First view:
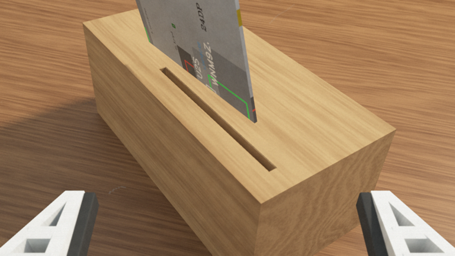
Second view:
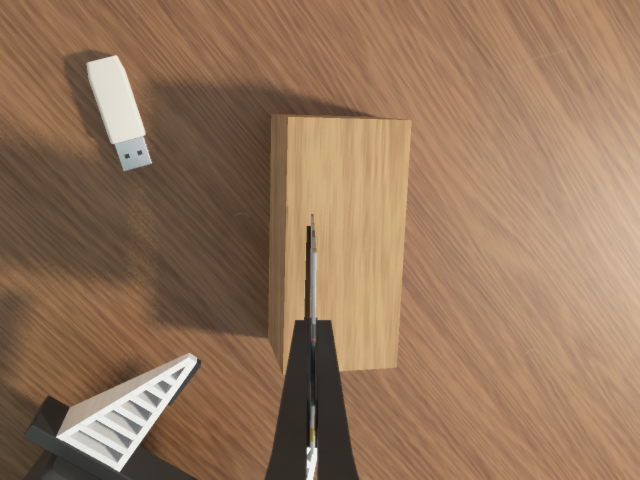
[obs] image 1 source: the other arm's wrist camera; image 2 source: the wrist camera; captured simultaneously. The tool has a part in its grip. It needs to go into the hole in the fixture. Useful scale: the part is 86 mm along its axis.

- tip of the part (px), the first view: (196, 77)
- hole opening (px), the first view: (210, 112)
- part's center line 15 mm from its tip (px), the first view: (184, 32)
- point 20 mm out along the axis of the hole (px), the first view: (212, 51)
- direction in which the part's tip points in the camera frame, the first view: [0.16, 0.71, 0.69]
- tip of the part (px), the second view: (311, 282)
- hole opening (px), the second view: (307, 293)
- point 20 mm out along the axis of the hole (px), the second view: (318, 308)
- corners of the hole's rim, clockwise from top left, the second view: (306, 226), (312, 226), (308, 357), (303, 357)
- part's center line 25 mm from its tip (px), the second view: (311, 298)
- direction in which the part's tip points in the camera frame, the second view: [-0.02, -0.16, 0.99]
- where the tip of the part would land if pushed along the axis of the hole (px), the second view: (307, 276)
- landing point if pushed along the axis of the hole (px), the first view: (196, 100)
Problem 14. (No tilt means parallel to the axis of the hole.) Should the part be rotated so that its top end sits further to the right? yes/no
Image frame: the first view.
yes
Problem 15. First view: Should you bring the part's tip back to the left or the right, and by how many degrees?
The left, 12°
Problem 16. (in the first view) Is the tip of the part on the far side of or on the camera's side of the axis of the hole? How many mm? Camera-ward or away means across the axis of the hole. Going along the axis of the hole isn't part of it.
5.4 mm to the far side
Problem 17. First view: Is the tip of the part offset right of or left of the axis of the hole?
left
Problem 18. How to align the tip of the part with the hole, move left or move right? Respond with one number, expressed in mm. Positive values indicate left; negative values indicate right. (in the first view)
-4.2
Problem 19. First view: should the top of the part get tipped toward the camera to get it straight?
no
